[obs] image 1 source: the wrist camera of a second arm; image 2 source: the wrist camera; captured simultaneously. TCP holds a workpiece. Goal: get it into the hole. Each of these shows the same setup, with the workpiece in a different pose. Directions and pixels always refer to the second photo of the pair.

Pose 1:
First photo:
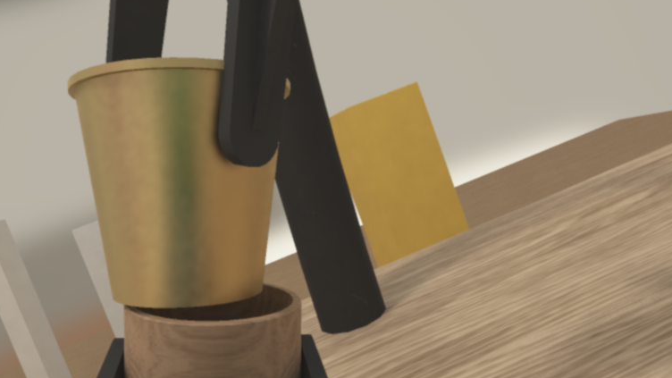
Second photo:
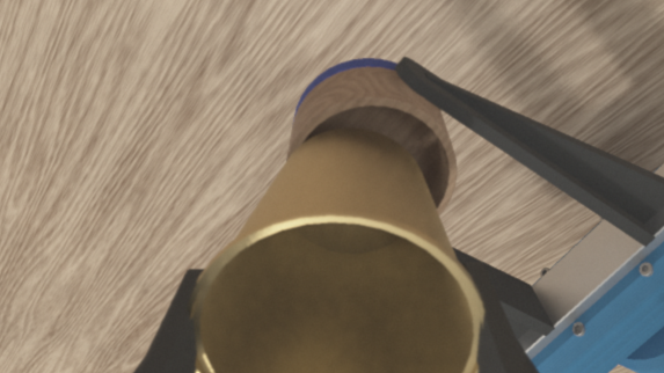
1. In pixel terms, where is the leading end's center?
(352, 194)
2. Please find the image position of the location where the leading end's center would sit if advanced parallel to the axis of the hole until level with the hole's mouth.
(352, 191)

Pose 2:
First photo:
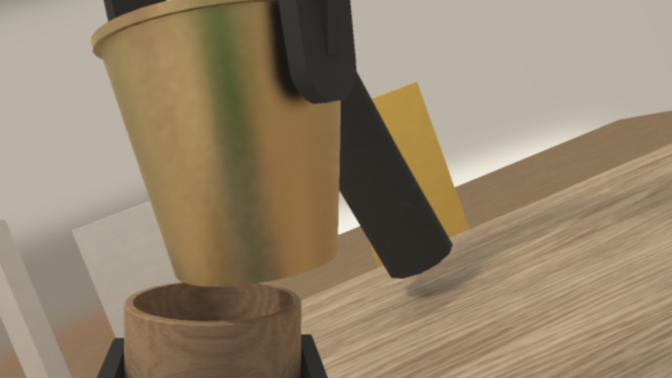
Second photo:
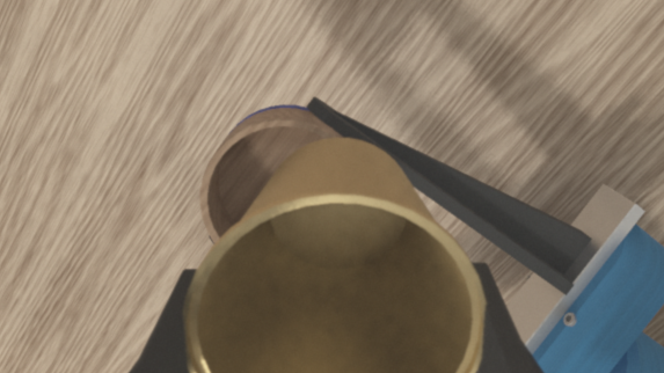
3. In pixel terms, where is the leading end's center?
(339, 206)
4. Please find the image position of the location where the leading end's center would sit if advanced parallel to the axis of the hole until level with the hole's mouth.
(337, 193)

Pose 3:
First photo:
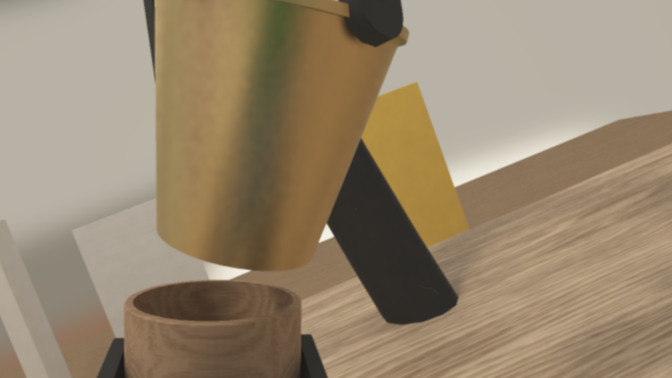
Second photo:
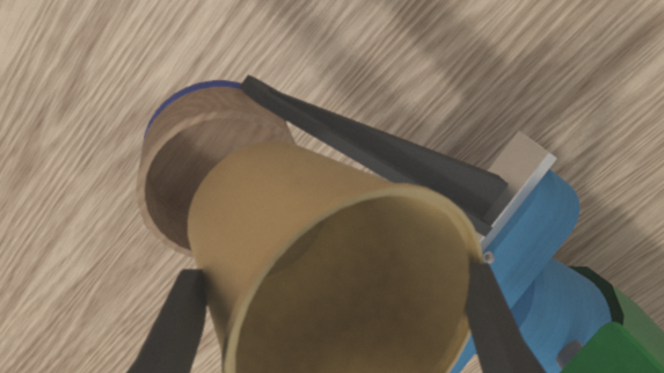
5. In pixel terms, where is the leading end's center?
(263, 212)
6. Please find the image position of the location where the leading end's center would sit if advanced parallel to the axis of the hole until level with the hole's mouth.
(256, 185)

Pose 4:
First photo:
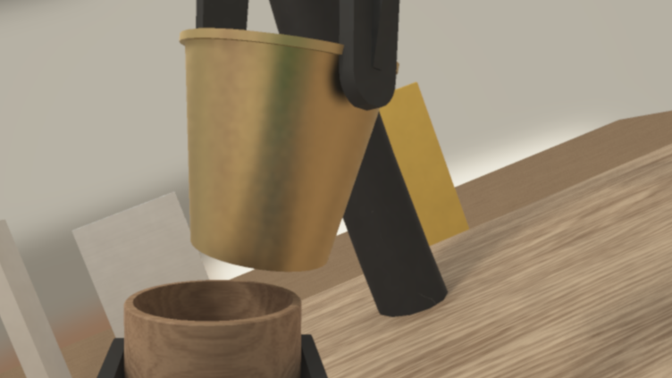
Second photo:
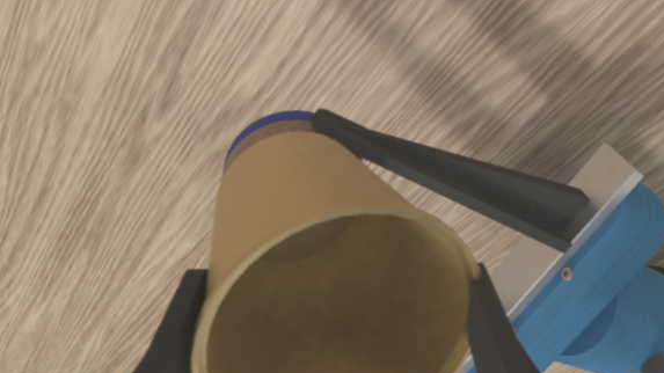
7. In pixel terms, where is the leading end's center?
(292, 199)
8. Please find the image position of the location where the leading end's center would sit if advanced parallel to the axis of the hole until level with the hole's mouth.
(291, 176)
